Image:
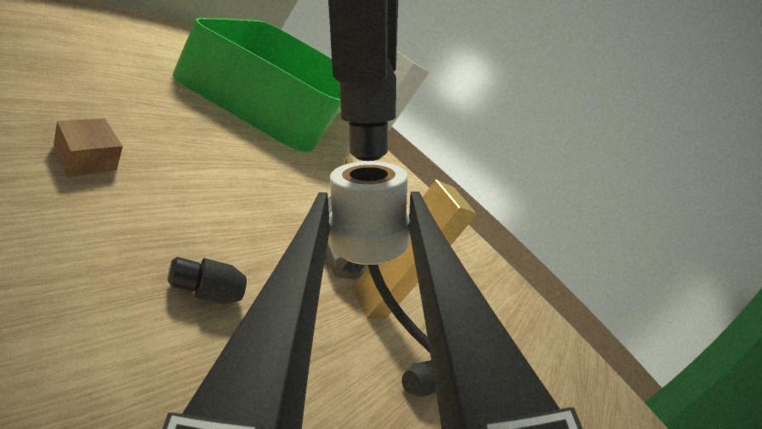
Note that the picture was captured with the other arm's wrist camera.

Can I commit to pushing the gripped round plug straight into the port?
Yes. It's lined up and straight, so slide it straight in.
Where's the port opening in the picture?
(368, 173)
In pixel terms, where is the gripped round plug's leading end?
(368, 156)
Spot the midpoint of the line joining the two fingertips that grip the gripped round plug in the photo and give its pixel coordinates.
(366, 77)
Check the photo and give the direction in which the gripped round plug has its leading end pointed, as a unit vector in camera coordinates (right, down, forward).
[0.00, 0.89, 0.46]
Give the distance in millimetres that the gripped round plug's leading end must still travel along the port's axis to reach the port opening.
6.3 mm
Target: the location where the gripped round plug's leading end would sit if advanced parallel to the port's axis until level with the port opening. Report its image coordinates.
(368, 173)
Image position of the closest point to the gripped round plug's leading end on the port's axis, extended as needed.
(368, 156)
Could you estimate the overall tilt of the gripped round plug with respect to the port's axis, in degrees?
0
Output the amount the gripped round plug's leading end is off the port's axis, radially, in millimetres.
0.0
